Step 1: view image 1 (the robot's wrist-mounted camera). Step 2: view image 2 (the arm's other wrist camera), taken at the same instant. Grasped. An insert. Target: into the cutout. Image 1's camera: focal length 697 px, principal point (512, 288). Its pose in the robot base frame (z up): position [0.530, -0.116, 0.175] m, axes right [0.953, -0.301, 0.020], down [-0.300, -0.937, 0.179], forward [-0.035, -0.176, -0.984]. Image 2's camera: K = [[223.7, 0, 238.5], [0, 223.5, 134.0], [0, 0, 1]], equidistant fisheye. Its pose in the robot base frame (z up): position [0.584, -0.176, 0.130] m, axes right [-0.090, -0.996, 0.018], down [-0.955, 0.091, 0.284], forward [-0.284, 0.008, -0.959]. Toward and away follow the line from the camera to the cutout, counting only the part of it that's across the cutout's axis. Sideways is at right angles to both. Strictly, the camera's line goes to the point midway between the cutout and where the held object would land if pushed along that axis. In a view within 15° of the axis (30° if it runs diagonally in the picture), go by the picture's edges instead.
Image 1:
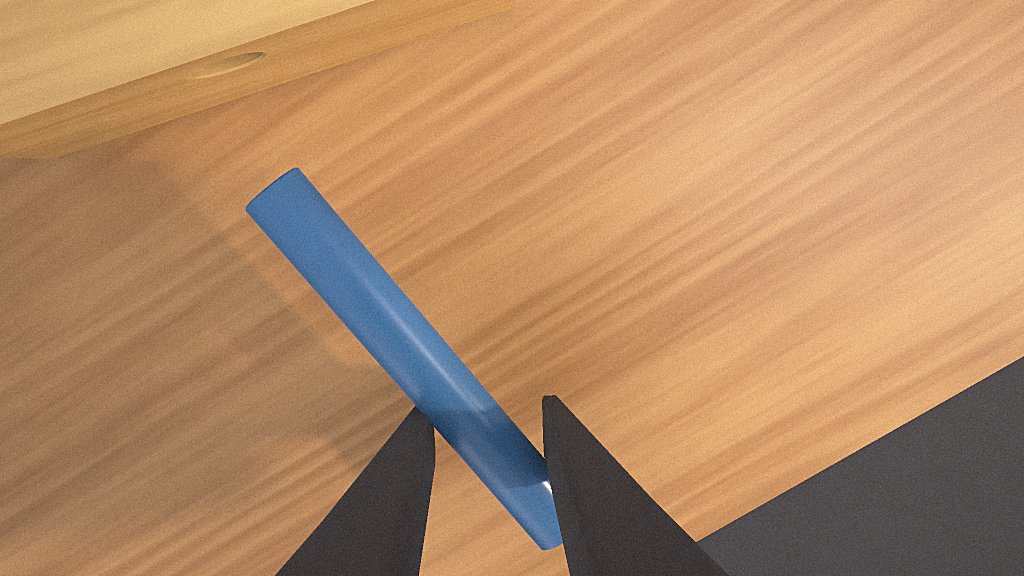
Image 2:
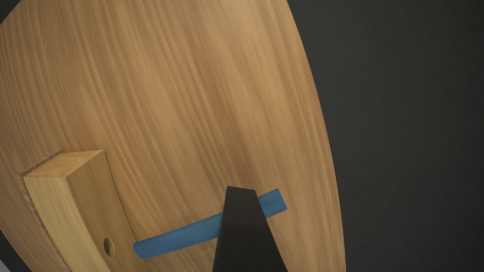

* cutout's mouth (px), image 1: (225, 66)
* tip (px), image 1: (270, 187)
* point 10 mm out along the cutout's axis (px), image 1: (245, 118)
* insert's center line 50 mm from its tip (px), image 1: (436, 380)
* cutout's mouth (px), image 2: (109, 247)
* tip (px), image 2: (139, 251)
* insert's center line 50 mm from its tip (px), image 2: (207, 229)
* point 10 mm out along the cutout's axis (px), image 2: (121, 248)
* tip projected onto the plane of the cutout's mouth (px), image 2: (108, 247)
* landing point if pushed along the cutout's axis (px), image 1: (224, 65)

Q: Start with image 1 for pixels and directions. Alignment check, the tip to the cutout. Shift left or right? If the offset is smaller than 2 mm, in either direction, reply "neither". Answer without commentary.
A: neither

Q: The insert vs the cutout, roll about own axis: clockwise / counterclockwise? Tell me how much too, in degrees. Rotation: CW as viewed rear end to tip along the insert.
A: clockwise, 2°

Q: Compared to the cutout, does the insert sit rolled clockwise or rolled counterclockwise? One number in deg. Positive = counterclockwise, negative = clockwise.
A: -2

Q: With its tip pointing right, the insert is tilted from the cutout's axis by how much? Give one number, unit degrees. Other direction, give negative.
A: -20

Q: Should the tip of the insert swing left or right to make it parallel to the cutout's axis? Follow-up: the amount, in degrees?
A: right, 20°
